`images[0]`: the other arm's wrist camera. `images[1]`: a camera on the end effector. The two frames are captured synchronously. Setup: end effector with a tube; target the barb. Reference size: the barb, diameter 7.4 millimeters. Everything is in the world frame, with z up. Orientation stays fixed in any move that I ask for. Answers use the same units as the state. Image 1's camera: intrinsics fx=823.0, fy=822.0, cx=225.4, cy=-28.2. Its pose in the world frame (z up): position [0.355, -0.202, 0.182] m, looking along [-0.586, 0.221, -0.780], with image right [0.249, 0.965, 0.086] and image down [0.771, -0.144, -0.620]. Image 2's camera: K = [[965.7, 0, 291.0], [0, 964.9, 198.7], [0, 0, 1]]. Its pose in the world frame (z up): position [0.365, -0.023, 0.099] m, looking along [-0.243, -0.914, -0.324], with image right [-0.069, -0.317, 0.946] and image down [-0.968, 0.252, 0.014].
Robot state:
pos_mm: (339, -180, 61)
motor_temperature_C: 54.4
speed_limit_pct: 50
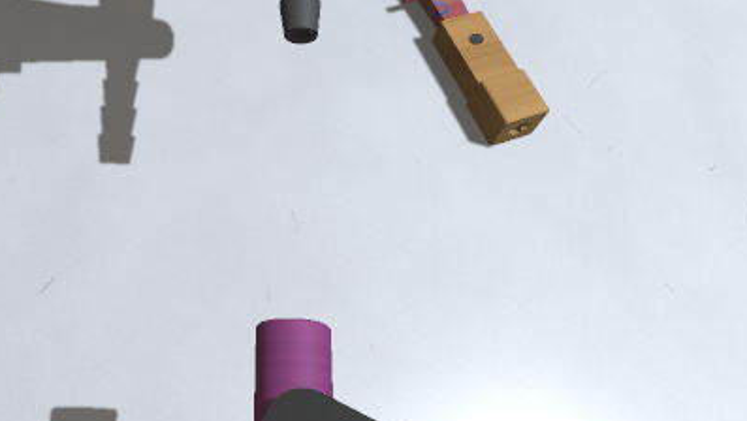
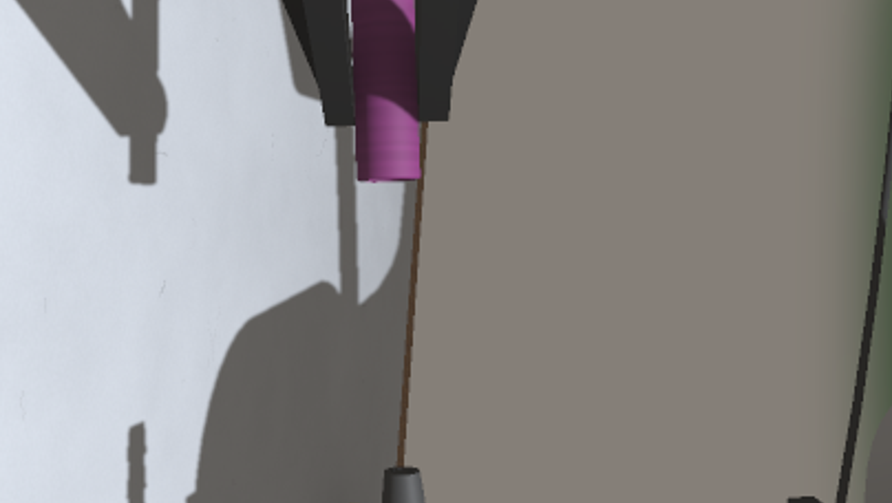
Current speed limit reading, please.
50%
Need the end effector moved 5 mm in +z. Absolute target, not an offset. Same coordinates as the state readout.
(339, -180, 66)
